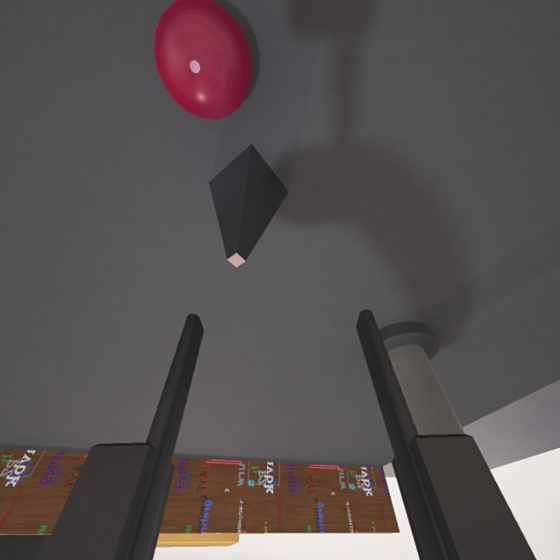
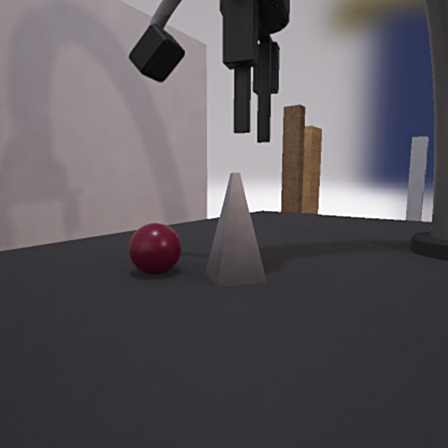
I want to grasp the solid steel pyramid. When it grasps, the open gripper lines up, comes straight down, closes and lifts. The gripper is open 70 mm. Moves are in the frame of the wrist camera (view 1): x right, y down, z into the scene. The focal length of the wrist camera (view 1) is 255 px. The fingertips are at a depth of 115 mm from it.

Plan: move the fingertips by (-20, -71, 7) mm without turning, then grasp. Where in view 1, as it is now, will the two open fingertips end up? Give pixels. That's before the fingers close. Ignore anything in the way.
(165, 171) and (311, 168)

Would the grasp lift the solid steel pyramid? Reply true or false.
false

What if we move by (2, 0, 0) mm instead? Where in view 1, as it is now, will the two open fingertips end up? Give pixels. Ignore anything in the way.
(207, 322) and (362, 319)

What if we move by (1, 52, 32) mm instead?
(220, 403) and (342, 400)

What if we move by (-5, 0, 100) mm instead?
(232, 303) and (316, 300)

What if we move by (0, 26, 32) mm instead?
(219, 357) and (340, 354)
